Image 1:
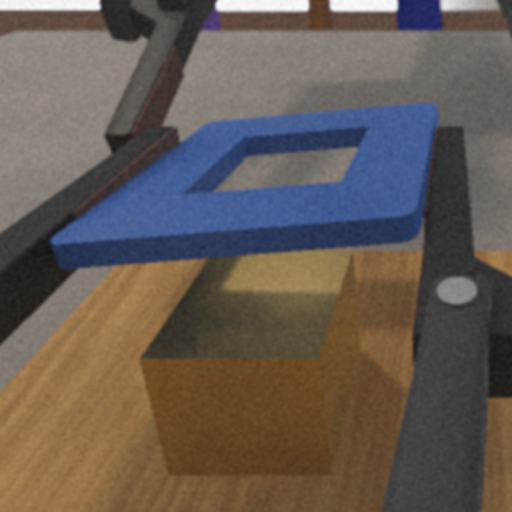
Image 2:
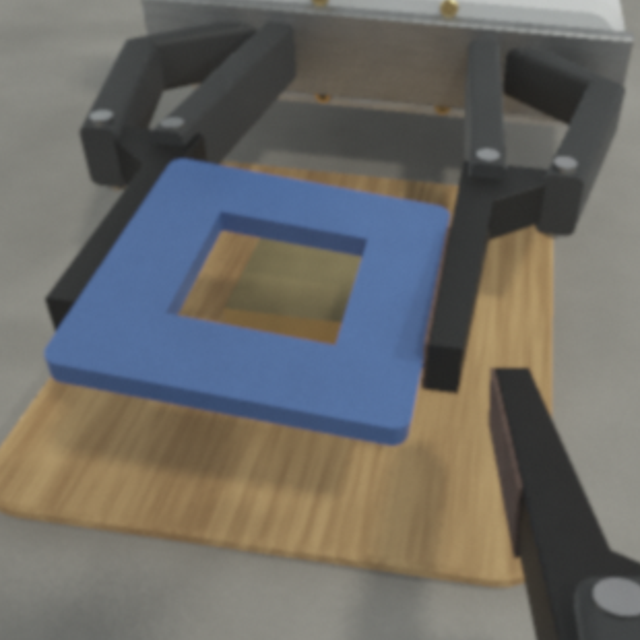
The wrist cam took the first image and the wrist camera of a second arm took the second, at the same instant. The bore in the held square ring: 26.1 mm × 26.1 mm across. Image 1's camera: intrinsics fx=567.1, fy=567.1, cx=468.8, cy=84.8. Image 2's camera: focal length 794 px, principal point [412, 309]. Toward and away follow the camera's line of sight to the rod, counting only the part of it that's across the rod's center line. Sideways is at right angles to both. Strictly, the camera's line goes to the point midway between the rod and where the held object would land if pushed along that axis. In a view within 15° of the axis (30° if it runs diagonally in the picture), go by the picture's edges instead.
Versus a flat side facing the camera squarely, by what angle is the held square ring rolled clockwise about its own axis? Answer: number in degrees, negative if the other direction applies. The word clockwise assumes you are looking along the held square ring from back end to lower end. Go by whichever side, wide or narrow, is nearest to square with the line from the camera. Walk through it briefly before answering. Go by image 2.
Across its lower end, its midline runs from [119, 263] to [430, 322]
Square to the camera, that would run from [106, 292] to [429, 292]
So it's rolled about 16° clockwise
=> 16
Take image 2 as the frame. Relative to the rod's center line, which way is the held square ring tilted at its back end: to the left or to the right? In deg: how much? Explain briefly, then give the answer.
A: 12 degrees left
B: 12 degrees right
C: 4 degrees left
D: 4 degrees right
Lower end at [273, 292]
10 mm back along its center line: [273, 246]
If it were straight, that would be at [269, 242]
The difference has a component of 4.2 px to the right
At about 6.44 px/mm, that's 4.2 / 6.44 = 0.7 mm
Its back end leans asin(0.7 / 10) = 4° that way, so its lower end points to the left
=> D
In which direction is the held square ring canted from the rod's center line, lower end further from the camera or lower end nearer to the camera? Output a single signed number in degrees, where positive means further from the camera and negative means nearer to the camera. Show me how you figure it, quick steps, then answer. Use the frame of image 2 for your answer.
If it were straight, the held square ring would be seen about 52° from end-on
It's seen about 47° from end-on
Its back end leans 52 - 47 = 5° nearer to the camera, so its lower end points further from the camera
=> 5
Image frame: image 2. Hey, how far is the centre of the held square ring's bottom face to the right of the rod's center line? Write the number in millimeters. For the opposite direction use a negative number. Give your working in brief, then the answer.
Lower end at [273, 292], rod at [306, 275]
Gap along the axis ≈ 10.7 mm
Pushed straight on, it lands at [278, 341]
Its miss has a component of 33.0 px to the left
Scale that way ≈ 5.5 px/mm
Offset = 33.0 / 5.5 = 6.0 mm
=> -6.0
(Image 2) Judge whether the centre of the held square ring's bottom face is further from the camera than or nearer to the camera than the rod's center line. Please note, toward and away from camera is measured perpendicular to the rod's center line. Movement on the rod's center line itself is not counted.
Nearer
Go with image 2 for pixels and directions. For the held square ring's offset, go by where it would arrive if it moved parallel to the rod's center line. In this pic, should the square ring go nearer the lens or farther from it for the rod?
Farther
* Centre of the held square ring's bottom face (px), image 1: [290, 178]
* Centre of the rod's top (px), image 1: [259, 297]
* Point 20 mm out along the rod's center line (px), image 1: [242, 186]
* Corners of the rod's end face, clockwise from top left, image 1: [214, 249], [352, 249], [318, 359], [139, 359]
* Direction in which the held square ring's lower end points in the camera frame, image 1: [0.09, 0.96, 0.27]
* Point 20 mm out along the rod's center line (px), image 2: [301, 185]
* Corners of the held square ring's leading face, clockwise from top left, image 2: [176, 175], [447, 226], [406, 450], [43, 380]
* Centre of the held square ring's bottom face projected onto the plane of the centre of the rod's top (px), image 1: [296, 227]
